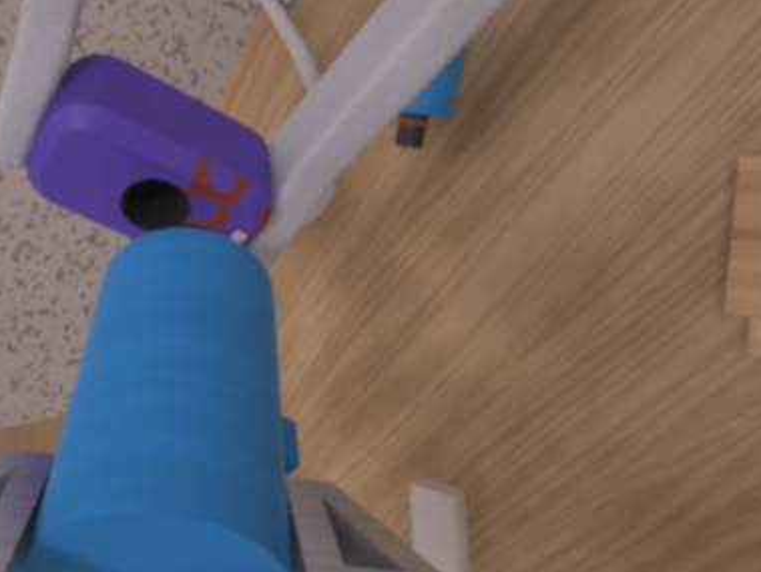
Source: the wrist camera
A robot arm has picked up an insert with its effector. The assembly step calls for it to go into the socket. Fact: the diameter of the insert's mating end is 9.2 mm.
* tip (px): (191, 249)
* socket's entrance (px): (155, 206)
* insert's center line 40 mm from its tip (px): (167, 495)
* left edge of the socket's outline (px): (120, 202)
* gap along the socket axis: 6.2 mm
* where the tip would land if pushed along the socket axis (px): (194, 220)

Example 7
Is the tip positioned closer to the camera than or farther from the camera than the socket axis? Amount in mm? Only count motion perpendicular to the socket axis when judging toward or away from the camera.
farther, 1.8 mm

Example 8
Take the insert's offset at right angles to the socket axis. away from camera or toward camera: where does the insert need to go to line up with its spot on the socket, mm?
toward camera, 1.8 mm

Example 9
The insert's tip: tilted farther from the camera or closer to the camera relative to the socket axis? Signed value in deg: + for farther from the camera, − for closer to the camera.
+9

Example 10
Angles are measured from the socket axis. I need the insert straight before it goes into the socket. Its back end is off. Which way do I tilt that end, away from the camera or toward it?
Away from the camera.

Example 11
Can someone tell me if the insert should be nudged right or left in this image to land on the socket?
It should be nudged left.

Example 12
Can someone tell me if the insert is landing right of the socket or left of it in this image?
It's landing right of it.

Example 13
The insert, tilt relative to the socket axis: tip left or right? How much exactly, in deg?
right, 1°
